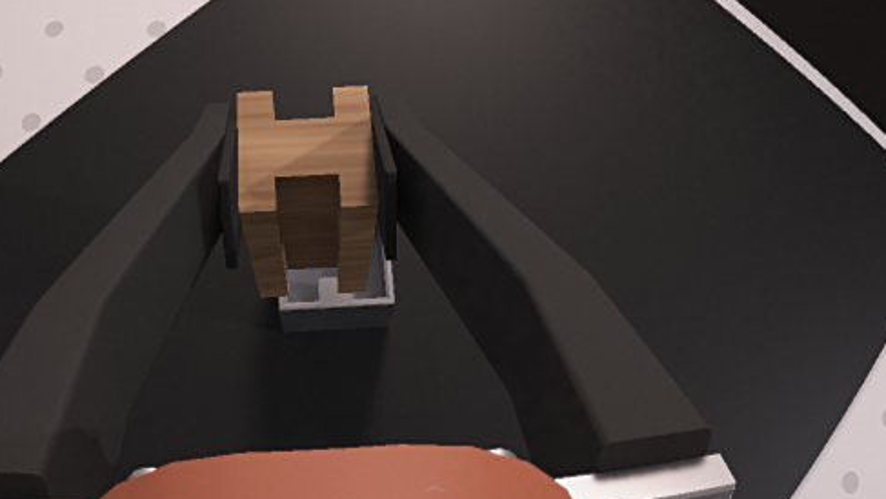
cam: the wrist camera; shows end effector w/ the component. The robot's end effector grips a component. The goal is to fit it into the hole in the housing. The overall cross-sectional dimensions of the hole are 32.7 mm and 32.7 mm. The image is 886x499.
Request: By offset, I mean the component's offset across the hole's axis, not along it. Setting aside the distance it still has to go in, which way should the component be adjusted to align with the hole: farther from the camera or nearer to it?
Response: Farther
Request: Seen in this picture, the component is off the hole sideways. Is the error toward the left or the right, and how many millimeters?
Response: Toward the left, 7.2 mm
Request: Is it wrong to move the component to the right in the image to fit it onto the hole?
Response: No
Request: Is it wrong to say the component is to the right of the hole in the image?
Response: Yes
